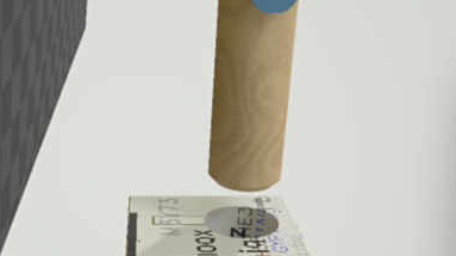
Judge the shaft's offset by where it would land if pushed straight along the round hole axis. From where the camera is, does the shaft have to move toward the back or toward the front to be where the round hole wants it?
front
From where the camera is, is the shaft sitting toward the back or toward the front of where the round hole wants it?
back
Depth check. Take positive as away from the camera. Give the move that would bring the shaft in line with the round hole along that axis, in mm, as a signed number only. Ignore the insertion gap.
-4.6
